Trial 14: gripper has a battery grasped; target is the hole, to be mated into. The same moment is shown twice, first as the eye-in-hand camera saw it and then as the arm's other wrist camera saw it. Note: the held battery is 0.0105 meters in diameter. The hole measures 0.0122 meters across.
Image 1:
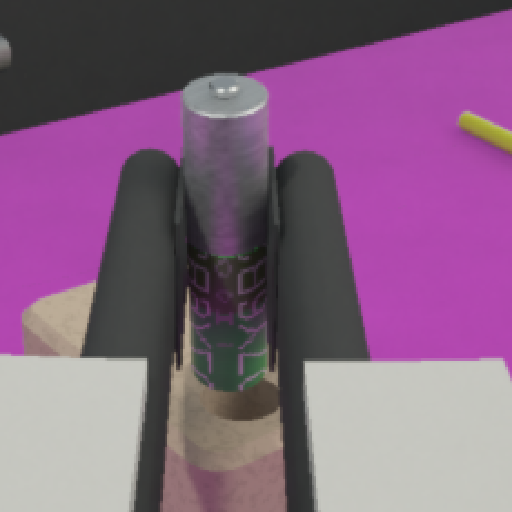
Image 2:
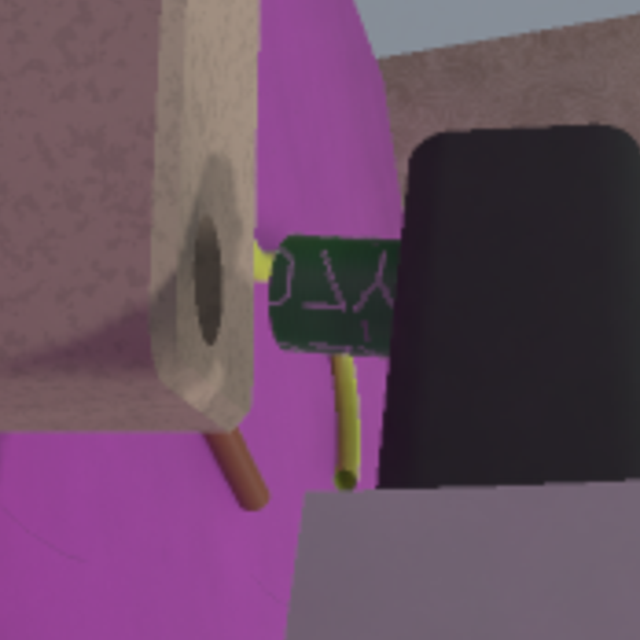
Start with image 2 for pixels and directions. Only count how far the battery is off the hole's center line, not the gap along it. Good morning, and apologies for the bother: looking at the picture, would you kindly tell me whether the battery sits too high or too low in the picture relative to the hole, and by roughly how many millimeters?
Too low, by 1 mm
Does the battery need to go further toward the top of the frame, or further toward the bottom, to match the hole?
Further toward the top
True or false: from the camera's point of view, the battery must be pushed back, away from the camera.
True
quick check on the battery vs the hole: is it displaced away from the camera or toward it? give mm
toward the camera, 5 mm
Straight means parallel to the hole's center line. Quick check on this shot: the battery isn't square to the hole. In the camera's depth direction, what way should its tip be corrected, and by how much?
Toward the camera, 8°
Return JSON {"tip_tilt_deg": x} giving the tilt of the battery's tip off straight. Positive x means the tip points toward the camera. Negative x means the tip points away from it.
{"tip_tilt_deg": -8}
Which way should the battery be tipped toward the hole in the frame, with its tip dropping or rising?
dropping
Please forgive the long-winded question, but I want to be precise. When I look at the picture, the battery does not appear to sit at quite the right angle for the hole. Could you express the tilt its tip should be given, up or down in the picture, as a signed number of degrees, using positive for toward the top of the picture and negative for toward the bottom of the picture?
-5°
